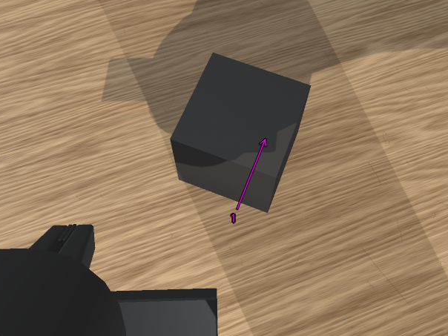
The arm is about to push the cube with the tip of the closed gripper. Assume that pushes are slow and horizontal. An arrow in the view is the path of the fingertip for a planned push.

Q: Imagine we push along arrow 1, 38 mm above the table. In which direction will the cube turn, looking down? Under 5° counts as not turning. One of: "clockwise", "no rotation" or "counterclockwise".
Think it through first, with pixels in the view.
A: The push goes from [237, 208] to [265, 139].
In the view, it goes mostly up.
The center of mass is at [241, 135]. Projected to the push's height, it's at [241, 130].
The push's line passes right of the center of mass.
Pushing up, right of the center of mass, turns it counterclockwise.
Answer: counterclockwise
